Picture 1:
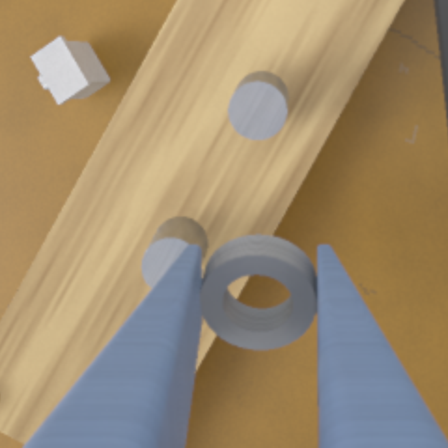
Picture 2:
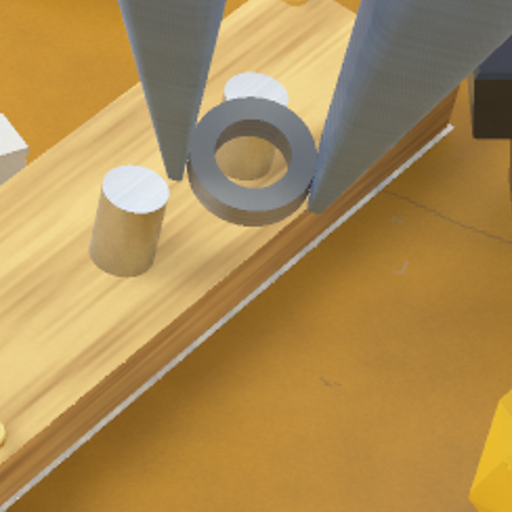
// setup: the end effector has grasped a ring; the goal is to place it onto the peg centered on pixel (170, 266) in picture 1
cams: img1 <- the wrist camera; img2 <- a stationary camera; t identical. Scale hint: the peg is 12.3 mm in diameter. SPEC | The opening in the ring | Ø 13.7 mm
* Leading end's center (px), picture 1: (260, 281)
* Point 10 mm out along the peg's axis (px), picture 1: (164, 282)
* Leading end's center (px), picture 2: (249, 170)
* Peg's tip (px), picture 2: (135, 188)
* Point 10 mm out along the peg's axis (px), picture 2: (144, 149)
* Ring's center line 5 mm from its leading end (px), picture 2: (252, 157)
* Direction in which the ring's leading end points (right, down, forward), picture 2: [0.00, 0.51, 0.86]
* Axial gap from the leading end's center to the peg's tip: 11 mm
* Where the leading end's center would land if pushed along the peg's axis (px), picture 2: (239, 211)
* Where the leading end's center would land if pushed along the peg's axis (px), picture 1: (263, 264)

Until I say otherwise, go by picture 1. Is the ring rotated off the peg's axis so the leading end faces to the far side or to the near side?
Near side

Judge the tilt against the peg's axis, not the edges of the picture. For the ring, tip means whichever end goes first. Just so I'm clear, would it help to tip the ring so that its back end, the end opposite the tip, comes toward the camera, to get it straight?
Yes

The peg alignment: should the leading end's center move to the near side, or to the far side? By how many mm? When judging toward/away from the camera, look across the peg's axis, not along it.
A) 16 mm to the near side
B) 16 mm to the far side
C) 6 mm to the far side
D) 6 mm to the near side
C

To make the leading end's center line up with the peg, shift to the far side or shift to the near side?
Far side
